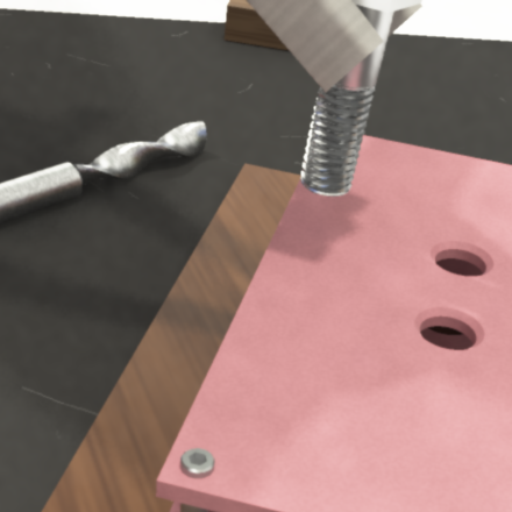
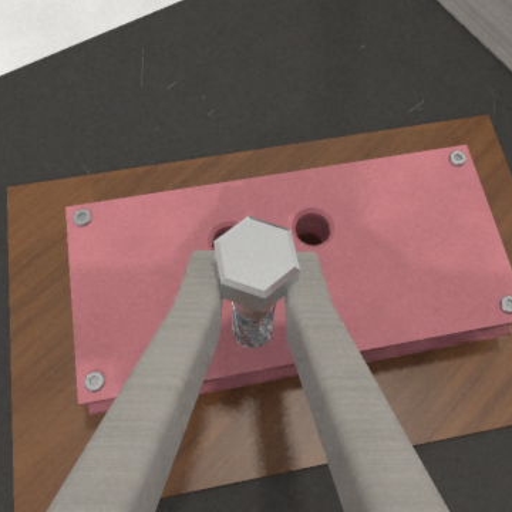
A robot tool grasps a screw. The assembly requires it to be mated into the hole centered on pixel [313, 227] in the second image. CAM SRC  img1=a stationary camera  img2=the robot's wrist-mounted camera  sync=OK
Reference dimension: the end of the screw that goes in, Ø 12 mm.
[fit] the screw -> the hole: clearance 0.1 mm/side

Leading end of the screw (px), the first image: (325, 184)
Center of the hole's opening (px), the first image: (449, 328)
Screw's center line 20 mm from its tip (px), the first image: (343, 102)
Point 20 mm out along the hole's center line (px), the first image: (472, 247)
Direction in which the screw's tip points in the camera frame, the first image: [-0.16, 0.71, 0.69]
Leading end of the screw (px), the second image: (252, 330)
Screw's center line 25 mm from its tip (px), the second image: (254, 299)
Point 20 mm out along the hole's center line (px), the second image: (318, 202)
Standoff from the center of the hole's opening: 12.2 mm
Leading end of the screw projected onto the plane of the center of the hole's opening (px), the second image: (252, 340)
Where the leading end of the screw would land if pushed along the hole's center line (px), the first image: (318, 230)

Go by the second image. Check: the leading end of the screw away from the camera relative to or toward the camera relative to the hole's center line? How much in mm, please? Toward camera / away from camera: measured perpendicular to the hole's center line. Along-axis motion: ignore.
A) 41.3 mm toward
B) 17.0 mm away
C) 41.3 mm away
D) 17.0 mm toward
A

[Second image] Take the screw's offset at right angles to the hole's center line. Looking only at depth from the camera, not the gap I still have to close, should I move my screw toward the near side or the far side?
Toward the far side.

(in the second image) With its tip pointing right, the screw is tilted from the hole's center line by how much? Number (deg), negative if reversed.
0.0

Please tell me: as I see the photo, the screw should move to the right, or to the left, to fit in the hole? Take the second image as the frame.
To the right

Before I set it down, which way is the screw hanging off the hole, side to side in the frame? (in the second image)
Left

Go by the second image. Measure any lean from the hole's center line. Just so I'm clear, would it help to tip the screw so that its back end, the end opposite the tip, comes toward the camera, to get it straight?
Yes

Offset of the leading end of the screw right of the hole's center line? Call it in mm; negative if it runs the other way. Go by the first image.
-33.0
